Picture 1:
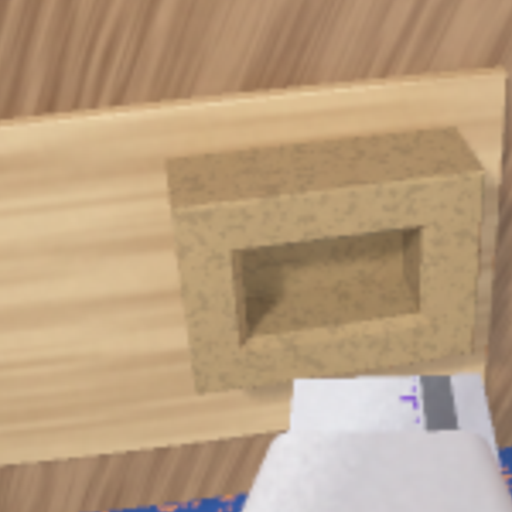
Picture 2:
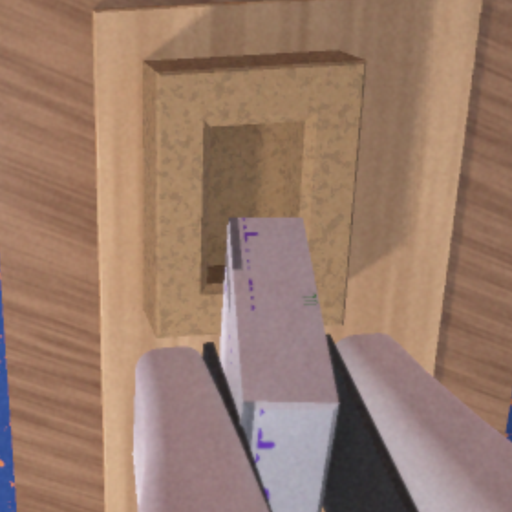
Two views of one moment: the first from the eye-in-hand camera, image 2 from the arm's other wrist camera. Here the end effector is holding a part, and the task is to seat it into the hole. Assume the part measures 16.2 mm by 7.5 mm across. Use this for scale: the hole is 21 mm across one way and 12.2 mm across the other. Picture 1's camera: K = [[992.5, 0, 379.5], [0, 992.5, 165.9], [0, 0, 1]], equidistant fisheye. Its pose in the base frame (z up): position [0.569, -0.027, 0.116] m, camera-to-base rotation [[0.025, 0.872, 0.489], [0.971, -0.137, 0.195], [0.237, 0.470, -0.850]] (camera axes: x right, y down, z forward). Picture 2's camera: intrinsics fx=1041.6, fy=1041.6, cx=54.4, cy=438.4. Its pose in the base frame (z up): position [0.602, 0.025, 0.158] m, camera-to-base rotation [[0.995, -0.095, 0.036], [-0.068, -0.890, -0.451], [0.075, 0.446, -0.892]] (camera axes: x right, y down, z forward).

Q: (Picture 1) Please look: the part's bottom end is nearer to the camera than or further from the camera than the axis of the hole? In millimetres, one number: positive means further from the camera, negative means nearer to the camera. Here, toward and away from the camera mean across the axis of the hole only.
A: -6.7
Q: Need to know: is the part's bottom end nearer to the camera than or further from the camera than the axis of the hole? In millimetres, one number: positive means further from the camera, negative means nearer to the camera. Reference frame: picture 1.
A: -6.7
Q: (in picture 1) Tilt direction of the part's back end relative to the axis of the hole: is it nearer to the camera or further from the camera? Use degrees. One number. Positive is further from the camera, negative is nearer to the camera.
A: -13
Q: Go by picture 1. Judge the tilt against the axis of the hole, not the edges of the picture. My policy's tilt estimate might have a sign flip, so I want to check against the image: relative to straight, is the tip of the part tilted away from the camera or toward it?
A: The tip is tilted away from the camera.
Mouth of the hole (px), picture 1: (335, 289)
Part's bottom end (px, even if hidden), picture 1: (388, 410)
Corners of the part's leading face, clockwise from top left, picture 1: (300, 381), (475, 375), (473, 437), (304, 442)
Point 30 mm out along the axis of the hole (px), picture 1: (401, 475)
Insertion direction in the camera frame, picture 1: [-0.24, -0.47, 0.85]
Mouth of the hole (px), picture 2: (256, 207)
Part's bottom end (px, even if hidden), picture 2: (259, 283)
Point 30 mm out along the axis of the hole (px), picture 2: (326, 277)
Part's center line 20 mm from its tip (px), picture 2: (271, 395)
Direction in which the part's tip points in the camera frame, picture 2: [0.09, -0.63, 0.77]
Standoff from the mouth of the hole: 28.1 mm
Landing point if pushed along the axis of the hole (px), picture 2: (205, 216)
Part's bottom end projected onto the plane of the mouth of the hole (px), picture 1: (326, 241)
